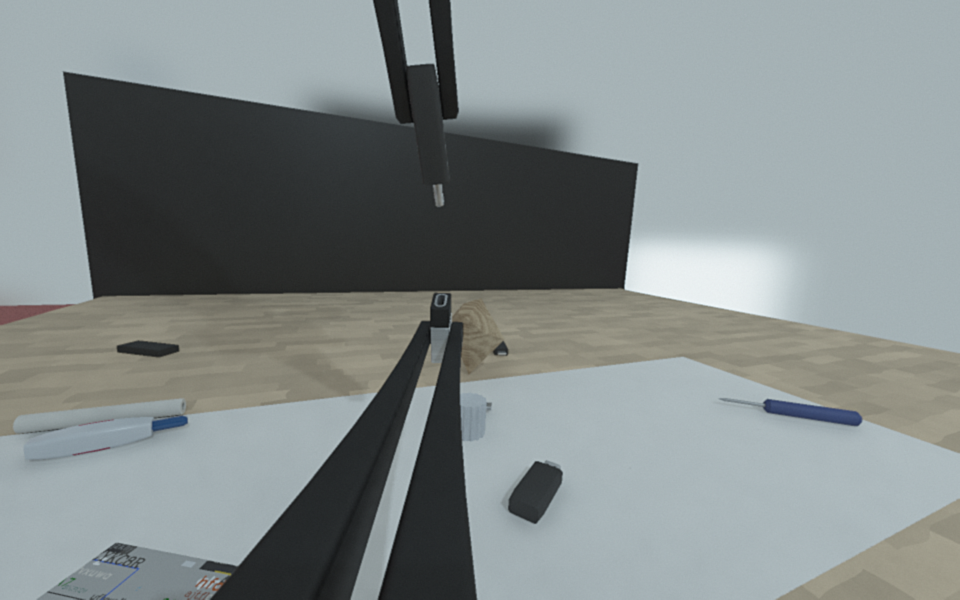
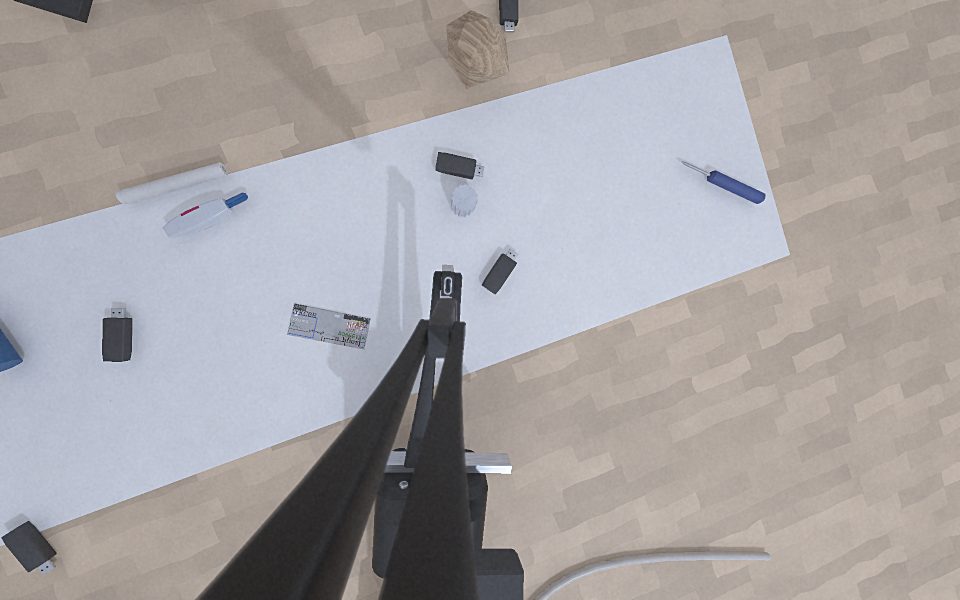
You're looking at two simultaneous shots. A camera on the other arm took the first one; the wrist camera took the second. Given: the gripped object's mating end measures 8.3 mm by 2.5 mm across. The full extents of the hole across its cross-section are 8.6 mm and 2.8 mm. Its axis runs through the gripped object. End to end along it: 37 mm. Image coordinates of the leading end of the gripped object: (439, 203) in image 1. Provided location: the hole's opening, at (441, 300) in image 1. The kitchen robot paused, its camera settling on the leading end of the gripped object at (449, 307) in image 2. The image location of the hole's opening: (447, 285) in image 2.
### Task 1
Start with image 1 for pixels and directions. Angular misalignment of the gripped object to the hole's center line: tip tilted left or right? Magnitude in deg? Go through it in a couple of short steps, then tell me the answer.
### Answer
Tip at (439, 203)
30 mm back along its center line: (425, 96)
If it were straight, that would be at (438, 96)
The difference has a component of 13.3 px left
At about 3.57 px/mm, that's 13.3 / 3.57 = 3.7 mm
Its tail end leans asin(3.7 / 30) = 7° that way, so its tip points right
So: right, 7 deg
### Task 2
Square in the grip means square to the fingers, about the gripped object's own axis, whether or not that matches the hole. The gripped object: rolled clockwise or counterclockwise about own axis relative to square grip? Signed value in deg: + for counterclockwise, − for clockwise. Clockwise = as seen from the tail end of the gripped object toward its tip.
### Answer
3
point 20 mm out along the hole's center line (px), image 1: (440, 247)
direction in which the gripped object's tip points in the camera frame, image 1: [0.08, 0.88, 0.46]
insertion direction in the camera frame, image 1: [-0.04, 0.89, 0.46]
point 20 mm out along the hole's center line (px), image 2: (448, 297)
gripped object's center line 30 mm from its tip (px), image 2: (441, 334)
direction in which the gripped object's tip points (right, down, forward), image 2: [0.02, -0.31, 0.95]
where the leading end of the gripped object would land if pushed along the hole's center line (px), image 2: (447, 285)
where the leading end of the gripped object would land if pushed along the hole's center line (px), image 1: (440, 300)
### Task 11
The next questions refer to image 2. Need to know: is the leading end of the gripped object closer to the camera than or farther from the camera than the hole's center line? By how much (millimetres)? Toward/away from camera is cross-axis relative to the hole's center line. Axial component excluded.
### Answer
0.0 mm
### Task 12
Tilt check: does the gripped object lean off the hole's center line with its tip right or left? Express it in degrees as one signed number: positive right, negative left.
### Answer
7
